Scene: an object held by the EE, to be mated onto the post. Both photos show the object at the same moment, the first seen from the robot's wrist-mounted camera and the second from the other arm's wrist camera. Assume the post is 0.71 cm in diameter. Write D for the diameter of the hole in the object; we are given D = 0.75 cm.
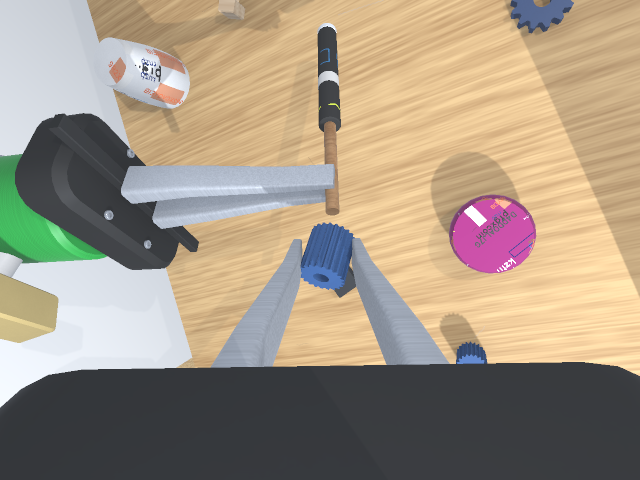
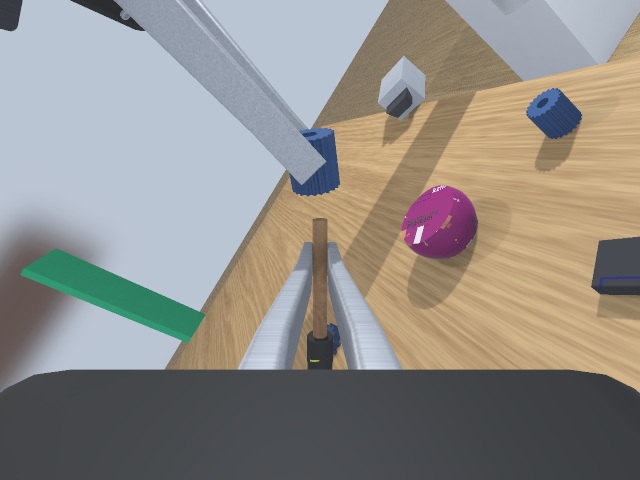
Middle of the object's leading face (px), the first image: [333, 236]
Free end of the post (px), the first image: [332, 211]
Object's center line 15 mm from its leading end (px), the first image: [325, 262]
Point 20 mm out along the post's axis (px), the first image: [333, 246]
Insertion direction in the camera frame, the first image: [-0.01, -0.88, 0.47]
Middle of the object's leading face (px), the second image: [316, 186]
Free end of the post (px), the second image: [319, 219]
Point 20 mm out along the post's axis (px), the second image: [319, 175]
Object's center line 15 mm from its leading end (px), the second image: [311, 154]
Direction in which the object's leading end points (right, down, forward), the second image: [0.13, 0.86, 0.49]
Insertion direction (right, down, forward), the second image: [0.00, 0.97, 0.26]
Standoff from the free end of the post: 15.2 mm
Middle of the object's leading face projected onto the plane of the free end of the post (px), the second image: [316, 219]
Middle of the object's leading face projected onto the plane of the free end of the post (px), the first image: [332, 209]
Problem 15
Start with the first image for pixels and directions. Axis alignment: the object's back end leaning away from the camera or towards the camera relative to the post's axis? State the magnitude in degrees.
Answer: 6° towards
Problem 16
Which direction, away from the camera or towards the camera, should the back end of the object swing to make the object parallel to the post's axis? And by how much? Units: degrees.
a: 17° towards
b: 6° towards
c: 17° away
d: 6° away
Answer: d
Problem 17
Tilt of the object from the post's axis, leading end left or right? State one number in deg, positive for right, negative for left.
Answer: 15
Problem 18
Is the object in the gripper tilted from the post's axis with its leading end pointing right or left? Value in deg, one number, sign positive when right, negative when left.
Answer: 15
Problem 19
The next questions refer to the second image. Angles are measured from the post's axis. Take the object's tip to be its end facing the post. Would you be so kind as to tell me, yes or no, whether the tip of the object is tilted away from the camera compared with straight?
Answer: Yes
